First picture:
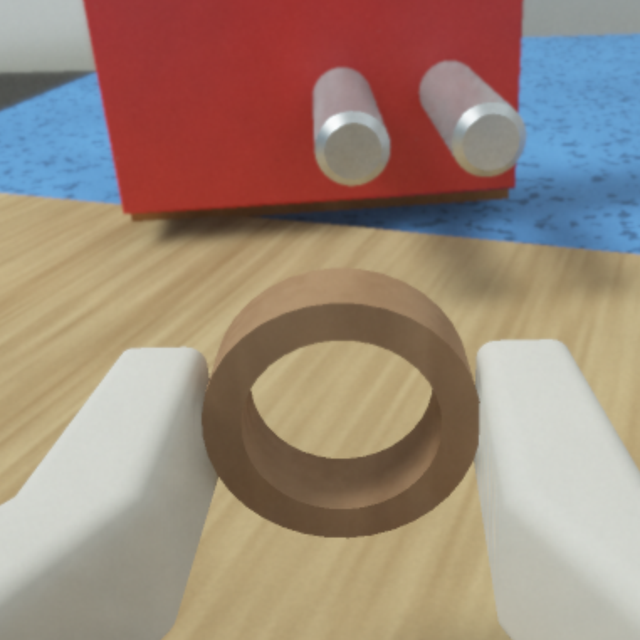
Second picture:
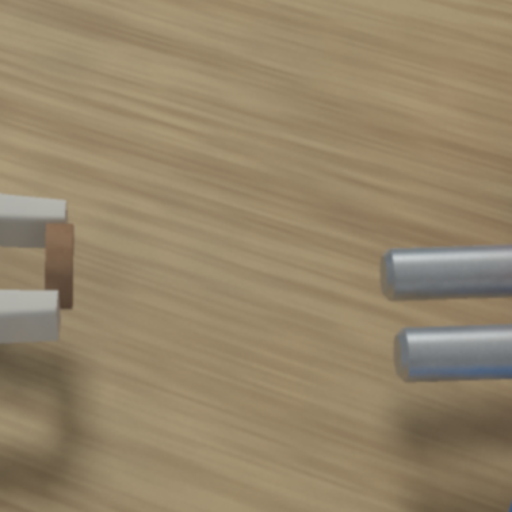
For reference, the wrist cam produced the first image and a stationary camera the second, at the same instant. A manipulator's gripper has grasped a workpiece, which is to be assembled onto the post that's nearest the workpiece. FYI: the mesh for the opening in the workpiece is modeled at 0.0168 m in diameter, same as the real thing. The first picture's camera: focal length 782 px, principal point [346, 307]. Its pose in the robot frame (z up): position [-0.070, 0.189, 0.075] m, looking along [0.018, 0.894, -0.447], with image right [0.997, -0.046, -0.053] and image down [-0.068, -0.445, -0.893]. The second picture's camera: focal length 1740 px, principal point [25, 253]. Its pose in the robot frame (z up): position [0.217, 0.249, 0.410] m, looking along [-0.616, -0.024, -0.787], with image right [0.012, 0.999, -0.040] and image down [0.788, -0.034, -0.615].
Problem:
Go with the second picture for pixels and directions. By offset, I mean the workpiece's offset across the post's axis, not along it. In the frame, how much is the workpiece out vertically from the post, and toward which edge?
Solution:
5 mm, toward the top edge

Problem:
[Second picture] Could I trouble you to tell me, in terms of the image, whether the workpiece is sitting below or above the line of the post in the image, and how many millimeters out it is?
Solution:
Above, 5 mm

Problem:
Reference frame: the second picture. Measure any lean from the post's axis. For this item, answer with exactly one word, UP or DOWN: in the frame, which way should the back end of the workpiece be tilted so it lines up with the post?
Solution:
DOWN

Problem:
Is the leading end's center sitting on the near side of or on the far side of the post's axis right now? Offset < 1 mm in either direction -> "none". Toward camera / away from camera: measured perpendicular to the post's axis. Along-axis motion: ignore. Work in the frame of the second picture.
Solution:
far side

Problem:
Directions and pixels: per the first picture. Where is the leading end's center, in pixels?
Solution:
[341, 383]

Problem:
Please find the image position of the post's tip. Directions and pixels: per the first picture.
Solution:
[353, 151]

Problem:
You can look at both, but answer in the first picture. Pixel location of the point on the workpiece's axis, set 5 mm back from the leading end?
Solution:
[341, 413]

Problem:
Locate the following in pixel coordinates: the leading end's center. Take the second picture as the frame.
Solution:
[73, 266]

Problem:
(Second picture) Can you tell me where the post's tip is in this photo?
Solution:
[383, 275]

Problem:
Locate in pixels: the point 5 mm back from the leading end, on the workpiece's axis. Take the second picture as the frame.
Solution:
[54, 266]

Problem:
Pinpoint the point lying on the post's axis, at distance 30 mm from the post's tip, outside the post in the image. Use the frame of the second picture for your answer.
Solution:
[270, 278]

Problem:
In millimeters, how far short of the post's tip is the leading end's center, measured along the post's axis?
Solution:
83 mm

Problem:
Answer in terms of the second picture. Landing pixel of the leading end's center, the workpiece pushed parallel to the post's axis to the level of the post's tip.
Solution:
[380, 256]

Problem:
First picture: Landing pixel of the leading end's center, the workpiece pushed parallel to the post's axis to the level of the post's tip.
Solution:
[323, 147]
